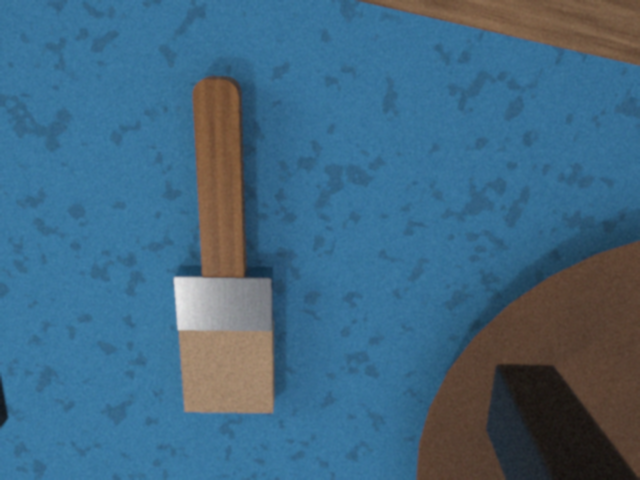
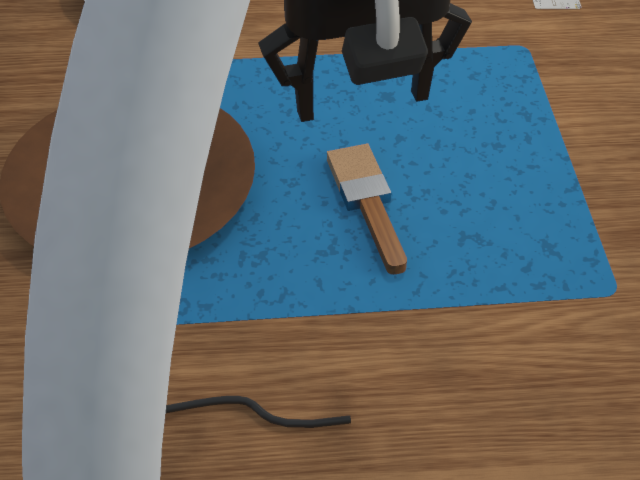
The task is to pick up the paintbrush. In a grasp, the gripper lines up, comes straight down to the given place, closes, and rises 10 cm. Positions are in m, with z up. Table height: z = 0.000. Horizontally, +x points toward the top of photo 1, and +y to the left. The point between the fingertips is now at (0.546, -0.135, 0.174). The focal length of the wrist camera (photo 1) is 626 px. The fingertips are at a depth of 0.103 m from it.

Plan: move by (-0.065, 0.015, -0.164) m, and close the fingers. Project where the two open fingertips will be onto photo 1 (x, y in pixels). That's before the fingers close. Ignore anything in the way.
(170, 298) and (349, 303)

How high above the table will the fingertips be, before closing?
0.010 m

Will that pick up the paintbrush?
Yes
